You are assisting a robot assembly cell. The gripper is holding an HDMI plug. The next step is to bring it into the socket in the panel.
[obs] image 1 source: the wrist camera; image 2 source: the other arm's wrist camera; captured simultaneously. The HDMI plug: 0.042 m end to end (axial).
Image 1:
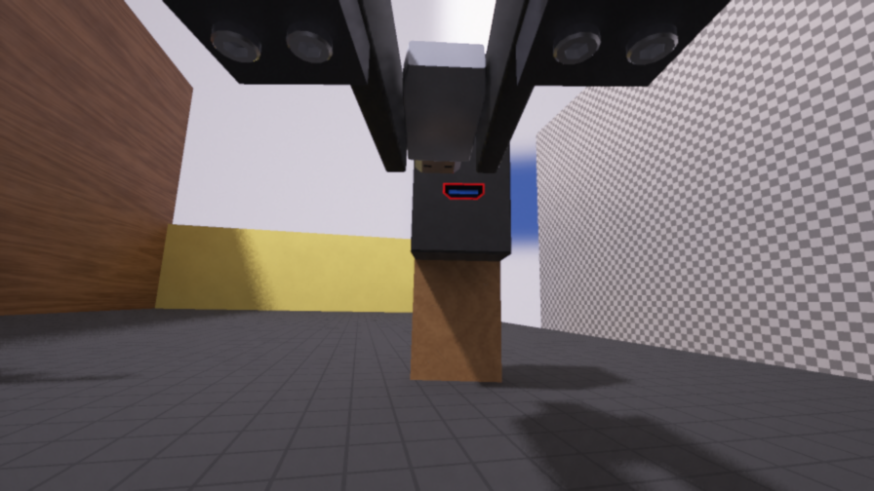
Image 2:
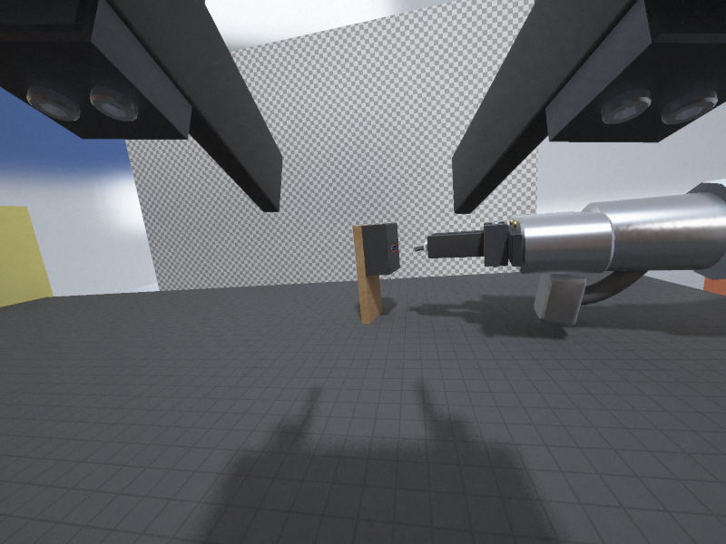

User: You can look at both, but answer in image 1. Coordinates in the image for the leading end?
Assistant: (437, 167)

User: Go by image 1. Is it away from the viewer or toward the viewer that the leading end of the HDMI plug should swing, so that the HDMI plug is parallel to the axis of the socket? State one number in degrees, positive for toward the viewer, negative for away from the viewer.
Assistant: -8

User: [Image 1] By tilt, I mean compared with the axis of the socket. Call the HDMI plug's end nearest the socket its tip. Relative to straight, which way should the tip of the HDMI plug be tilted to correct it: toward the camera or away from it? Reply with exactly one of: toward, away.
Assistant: away

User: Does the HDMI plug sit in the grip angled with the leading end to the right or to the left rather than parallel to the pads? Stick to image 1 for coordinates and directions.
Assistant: left

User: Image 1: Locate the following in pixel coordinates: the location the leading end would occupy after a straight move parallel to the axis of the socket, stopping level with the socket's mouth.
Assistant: (437, 191)

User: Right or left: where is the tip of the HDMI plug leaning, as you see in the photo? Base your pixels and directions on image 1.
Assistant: left

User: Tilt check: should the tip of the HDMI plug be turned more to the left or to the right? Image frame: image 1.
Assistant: right

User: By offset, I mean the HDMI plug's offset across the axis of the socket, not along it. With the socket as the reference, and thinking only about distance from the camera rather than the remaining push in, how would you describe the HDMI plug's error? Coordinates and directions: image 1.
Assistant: Closer to the camera than the target

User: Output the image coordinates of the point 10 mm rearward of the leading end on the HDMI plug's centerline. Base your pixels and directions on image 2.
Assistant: (426, 246)

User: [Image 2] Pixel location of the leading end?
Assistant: (415, 248)

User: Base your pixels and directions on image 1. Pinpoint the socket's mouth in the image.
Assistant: (463, 191)

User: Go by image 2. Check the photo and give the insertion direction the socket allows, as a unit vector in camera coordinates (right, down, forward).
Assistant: [-0.92, 0.01, 0.40]

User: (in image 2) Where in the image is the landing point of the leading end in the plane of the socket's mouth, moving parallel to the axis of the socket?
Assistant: (391, 249)

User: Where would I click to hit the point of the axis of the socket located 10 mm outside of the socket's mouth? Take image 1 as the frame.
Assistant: (465, 182)

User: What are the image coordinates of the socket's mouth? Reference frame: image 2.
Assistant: (394, 248)

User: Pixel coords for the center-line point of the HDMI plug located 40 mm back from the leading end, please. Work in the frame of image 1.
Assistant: (445, 64)

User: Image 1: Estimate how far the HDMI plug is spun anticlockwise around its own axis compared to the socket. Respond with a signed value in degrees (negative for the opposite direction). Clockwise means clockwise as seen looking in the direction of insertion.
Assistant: +1
